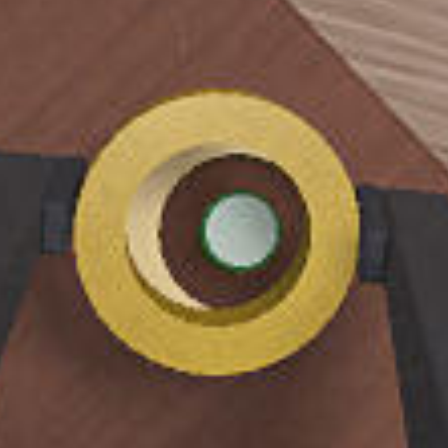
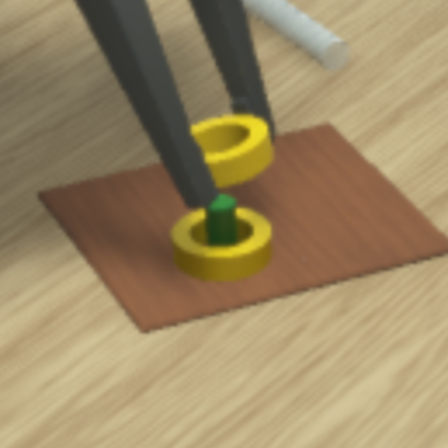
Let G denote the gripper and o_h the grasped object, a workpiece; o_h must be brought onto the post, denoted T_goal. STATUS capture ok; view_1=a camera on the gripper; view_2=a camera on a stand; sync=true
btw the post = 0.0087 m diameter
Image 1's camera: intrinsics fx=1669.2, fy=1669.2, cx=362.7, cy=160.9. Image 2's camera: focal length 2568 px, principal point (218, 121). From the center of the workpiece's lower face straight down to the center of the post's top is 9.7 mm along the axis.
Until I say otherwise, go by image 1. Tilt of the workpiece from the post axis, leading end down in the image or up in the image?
up

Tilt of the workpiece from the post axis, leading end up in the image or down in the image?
up

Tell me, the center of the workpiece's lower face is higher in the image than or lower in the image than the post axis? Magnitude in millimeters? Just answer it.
higher, 0.5 mm

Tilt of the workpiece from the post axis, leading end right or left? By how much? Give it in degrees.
left, 1°
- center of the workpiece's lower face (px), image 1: (214, 222)
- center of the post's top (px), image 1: (241, 230)
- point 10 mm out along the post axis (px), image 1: (246, 227)
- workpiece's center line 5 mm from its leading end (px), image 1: (217, 230)
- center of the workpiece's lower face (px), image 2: (224, 165)
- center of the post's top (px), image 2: (220, 201)
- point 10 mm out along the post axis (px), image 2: (218, 169)
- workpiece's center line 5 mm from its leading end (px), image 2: (220, 148)
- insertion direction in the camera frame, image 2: [0.04, 0.88, 0.47]
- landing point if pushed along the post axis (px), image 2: (226, 196)
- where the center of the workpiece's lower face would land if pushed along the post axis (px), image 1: (212, 225)
